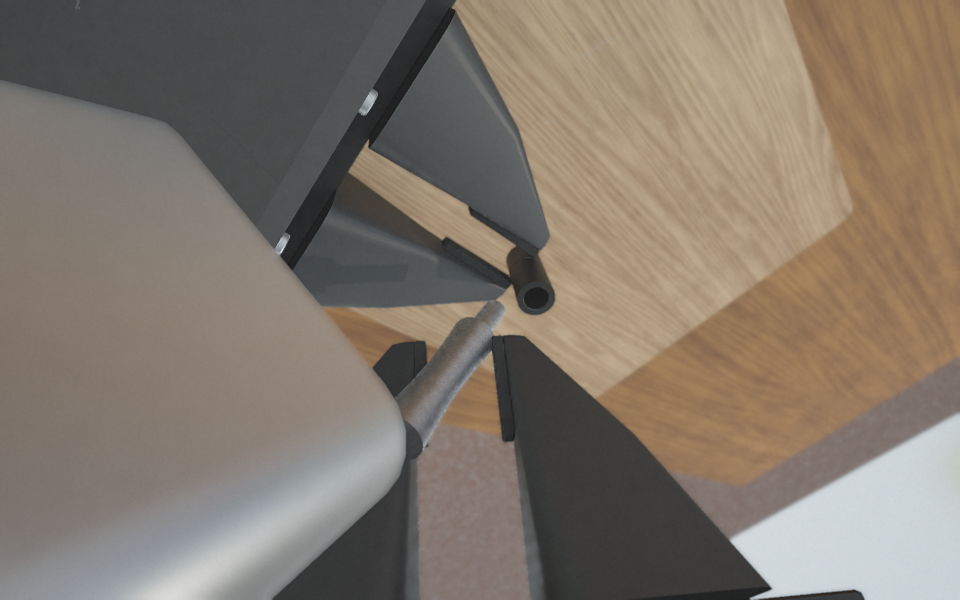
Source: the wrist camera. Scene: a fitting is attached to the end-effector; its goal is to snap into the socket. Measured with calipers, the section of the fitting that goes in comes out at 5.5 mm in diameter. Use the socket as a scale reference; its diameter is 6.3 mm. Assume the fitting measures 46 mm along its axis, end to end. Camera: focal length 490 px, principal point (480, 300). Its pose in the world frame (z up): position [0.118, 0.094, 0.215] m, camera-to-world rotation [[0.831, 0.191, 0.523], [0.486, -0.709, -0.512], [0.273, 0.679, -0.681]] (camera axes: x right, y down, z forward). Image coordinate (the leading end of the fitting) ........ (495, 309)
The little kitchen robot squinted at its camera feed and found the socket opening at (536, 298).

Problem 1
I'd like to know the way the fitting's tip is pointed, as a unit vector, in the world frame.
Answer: [0.65, 0.11, -0.75]
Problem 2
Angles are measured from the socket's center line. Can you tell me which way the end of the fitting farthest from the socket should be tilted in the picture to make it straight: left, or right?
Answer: Right
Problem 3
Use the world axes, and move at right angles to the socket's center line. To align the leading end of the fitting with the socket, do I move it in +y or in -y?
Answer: +y
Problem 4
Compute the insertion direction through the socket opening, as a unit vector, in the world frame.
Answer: [0.30, -0.13, -0.95]
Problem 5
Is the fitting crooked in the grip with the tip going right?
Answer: yes
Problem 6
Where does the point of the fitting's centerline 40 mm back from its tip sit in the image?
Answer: (415, 413)
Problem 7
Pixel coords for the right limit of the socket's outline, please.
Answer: (548, 295)
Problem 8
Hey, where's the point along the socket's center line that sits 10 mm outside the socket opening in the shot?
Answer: (543, 319)
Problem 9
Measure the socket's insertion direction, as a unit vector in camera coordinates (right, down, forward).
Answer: [-0.07, -0.49, 0.87]
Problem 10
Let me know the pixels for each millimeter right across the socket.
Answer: 4.0
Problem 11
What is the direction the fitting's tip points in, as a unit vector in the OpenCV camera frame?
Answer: [0.39, -0.46, 0.80]
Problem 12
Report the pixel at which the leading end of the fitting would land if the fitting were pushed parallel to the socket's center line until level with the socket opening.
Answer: (494, 303)
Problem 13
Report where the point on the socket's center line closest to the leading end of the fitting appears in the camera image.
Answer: (538, 304)
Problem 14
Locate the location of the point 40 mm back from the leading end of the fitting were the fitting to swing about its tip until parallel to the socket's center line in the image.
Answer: (518, 424)
